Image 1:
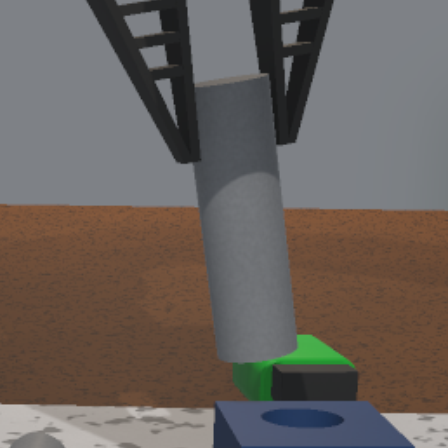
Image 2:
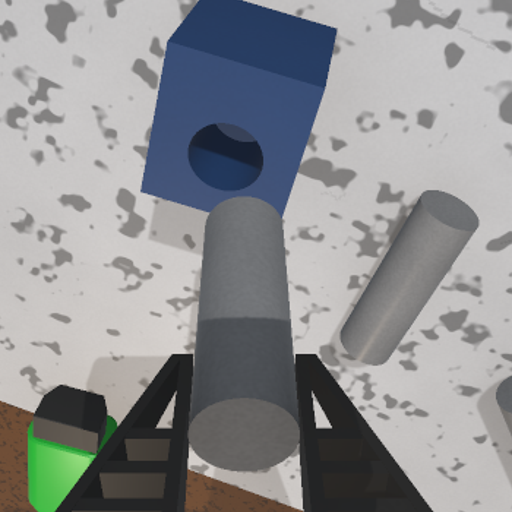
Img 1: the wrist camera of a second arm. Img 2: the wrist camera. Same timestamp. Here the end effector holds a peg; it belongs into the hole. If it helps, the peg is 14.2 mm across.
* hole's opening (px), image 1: (302, 418)
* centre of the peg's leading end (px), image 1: (257, 351)
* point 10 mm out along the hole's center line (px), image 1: (305, 361)
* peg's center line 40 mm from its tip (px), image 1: (230, 117)
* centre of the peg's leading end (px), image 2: (244, 229)
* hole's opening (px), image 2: (225, 158)
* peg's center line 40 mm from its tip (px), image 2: (244, 400)
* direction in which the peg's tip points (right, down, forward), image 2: [0.00, -0.56, 0.83]
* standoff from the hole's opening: 10 mm
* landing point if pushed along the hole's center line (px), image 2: (253, 199)
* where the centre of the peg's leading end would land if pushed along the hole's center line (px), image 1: (254, 408)
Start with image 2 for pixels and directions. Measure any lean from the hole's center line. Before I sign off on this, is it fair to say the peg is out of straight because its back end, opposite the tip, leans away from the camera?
No
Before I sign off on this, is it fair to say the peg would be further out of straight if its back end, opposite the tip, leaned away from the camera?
No
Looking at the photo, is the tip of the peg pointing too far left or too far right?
It's pointing too far left.
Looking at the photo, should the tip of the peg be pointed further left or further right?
It should be pointed further right.
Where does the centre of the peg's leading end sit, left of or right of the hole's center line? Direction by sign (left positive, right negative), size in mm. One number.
-8
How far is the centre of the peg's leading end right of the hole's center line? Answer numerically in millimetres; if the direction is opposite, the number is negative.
8
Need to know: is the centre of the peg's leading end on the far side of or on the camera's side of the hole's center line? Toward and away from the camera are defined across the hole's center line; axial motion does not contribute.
far side
